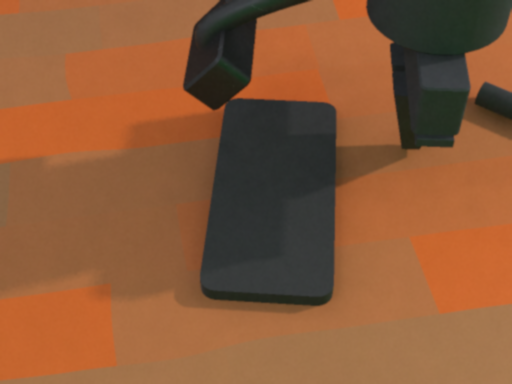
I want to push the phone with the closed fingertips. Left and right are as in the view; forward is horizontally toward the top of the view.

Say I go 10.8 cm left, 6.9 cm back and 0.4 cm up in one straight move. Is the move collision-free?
No
